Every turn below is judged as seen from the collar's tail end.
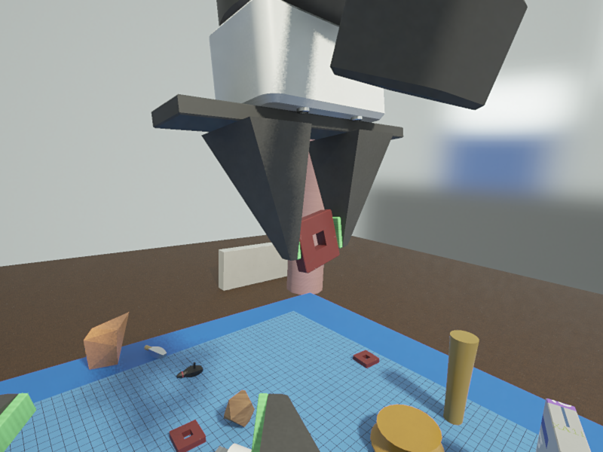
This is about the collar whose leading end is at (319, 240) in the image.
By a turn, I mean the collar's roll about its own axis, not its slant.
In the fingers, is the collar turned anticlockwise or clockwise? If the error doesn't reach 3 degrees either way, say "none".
Clockwise
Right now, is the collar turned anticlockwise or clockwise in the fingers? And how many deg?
Clockwise, 10 degrees
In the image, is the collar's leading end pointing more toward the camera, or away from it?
Toward
